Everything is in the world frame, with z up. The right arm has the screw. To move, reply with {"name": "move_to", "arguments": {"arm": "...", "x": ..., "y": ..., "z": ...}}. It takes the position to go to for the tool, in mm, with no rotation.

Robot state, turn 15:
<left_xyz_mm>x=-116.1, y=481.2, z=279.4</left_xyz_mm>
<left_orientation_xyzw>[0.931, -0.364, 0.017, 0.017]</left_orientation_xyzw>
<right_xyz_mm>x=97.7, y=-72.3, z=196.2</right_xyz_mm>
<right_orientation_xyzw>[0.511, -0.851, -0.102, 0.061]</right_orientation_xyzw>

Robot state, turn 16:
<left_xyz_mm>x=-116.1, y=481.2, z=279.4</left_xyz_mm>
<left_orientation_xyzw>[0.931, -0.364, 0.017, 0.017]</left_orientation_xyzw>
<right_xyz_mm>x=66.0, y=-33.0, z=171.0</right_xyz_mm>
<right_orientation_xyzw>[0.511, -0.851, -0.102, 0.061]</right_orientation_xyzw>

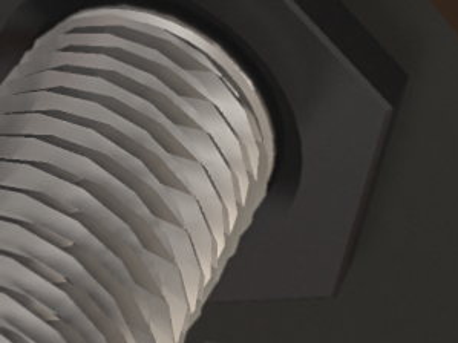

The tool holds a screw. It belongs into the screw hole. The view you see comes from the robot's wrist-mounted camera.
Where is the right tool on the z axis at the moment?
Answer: 171.0
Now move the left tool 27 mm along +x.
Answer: {"name": "move_to", "arguments": {"arm": "left", "x": -89.1, "y": 481.2, "z": 279.4}}
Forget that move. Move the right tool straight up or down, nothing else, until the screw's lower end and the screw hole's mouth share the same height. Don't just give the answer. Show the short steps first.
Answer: Now at x=66.0, y=-33.0, z=171.0
Move by x=0.0, y=0.0, z=-3.5
x: 66.0 + 0.0 = 66.0
y: -33.0 + 0.0 = -33.0
z: 171.0 - 3.5 = 167.5
So: {"name": "move_to", "arguments": {"arm": "right", "x": 66.0, "y": -33.0, "z": 167.5}}
